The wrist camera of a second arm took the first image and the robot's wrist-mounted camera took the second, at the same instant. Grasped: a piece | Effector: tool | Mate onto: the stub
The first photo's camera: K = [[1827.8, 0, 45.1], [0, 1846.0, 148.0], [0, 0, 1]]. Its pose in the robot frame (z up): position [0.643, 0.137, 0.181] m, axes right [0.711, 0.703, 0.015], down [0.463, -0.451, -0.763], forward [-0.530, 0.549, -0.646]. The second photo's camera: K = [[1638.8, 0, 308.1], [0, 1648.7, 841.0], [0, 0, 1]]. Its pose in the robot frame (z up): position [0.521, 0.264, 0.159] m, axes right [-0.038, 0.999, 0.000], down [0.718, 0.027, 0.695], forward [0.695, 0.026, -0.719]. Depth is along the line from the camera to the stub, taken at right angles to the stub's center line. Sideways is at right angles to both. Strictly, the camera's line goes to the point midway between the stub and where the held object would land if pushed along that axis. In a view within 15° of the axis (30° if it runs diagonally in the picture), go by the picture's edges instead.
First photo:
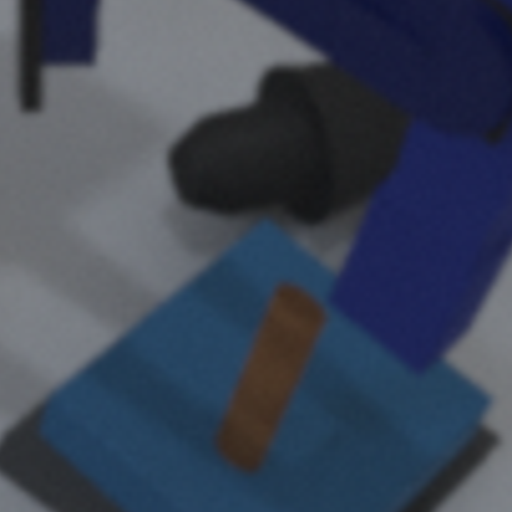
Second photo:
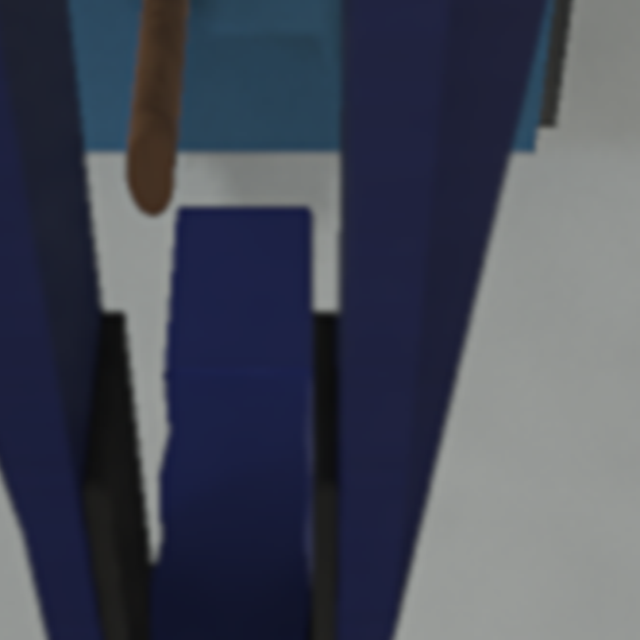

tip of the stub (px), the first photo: [301, 303]
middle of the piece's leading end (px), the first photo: [398, 315]
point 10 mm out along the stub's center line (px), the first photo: [326, 243]
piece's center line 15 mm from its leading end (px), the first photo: [442, 225]
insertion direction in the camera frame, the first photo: [-0.16, 0.66, 0.73]
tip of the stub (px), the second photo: [150, 176]
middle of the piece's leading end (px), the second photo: [246, 279]
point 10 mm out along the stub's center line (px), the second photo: [141, 265]
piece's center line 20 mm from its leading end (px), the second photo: [240, 466]
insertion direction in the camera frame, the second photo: [0.00, -0.82, 0.57]
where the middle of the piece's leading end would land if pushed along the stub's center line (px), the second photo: [246, 275]
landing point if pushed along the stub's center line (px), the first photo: [396, 318]

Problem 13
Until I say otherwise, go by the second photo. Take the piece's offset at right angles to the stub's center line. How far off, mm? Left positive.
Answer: -7 mm

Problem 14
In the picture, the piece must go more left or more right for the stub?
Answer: More left

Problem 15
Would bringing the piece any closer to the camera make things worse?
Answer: No
